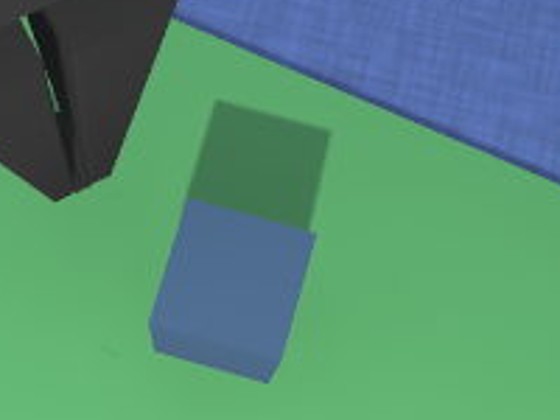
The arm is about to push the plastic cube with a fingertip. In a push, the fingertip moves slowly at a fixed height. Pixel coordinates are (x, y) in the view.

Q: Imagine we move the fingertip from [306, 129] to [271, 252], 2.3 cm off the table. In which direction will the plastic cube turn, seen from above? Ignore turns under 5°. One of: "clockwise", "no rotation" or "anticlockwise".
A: clockwise
